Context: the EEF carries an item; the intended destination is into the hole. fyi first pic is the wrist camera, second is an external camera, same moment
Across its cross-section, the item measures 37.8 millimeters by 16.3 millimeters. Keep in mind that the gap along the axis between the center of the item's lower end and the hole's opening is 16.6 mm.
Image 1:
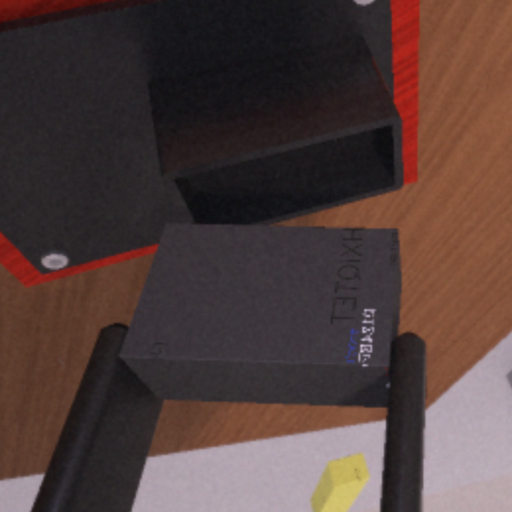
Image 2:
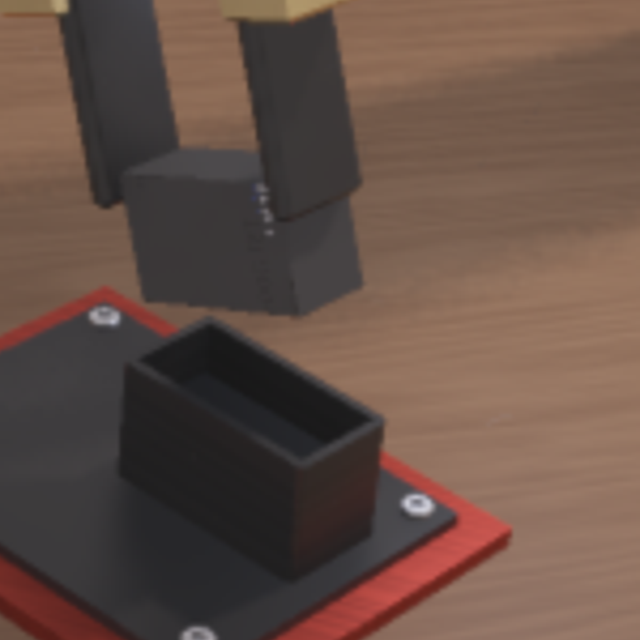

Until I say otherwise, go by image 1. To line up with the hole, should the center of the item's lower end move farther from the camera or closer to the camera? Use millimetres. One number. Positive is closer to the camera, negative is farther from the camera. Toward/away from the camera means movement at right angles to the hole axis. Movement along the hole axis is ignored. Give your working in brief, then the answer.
Image 1: leading end at [290, 253], hole at [294, 182]
Image 2: leading end at [252, 294], hole at [254, 389]
Let g be the gap along the axis, d the offset away from image 1's camera, and s the offset to the right in image 1
s ≈ -4.2 mm
In image 1 it looks 11.4 mm out along the axis: 0.77 g + 0.64 d + 0.01 s = 11.4
In image 2 it looks 16.1 mm out along the axis: 0.82 g - 0.43 d - 0.37 s = 16.1
Solving: g = 16.6 mm, d = -2.1 mm
=> -2.1
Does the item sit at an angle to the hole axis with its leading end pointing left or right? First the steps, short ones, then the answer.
Leading end at [290, 253]
20 mm back along its center line: [268, 362]
If it were straight, that would be at [319, 357]
The difference has a component of 49.7 px left
At about 6.73 px/mm, that's 49.7 / 6.73 = 7.4 mm
Its back end leans asin(7.4 / 20) = 22° that way, so its leading end points right
=> Right
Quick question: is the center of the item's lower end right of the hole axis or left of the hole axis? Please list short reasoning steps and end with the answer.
Leading end at [290, 253], hole at [294, 182]
Gap along the axis ≈ 16.6 mm
Pushed straight in, it lands at [270, 181]
Its miss has a component of 22.7 px left
Scale that way ≈ 5.41 px/mm
Offset = 22.7 / 5.41 = 4.2 mm
=> Left
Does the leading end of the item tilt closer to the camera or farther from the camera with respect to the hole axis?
Farther
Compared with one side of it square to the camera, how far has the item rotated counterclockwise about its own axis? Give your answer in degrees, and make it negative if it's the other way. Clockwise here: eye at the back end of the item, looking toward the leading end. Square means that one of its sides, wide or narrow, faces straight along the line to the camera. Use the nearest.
16
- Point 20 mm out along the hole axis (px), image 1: [320, 268]
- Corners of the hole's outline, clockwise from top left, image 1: [173, 179], [392, 124], [395, 185], [202, 237]
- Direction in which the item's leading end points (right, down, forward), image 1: [0.04, -0.79, 0.61]
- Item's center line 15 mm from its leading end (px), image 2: [237, 211]
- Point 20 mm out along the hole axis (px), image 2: [263, 292]
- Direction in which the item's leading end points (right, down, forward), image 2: [0.14, 0.96, 0.22]
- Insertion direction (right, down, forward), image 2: [-0.13, 0.88, 0.46]
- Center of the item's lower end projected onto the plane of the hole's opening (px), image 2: [245, 374]
